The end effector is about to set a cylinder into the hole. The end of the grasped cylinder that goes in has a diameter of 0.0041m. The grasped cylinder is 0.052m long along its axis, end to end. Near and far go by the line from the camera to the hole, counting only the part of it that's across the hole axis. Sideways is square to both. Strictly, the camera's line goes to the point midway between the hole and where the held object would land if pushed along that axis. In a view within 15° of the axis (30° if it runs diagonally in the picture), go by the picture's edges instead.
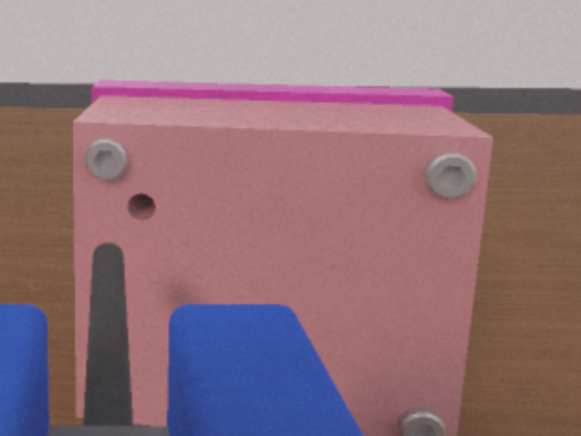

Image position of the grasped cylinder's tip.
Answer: (108, 257)
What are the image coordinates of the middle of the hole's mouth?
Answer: (141, 207)
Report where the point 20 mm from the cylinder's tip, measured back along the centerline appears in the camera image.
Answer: (108, 337)
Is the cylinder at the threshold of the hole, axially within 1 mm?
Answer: No
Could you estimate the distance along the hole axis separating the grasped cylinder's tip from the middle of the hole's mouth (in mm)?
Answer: 19.3 mm
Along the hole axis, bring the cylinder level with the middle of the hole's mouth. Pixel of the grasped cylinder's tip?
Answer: (129, 208)
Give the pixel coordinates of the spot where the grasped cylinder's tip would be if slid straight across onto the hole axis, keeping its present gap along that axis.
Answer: (123, 256)
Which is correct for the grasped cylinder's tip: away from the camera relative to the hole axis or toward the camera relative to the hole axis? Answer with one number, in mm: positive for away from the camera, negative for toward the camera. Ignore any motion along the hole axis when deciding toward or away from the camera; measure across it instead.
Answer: 1.0
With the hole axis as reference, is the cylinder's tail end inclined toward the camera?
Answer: Yes
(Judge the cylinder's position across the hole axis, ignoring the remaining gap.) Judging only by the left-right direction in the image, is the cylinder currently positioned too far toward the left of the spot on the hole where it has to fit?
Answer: Yes
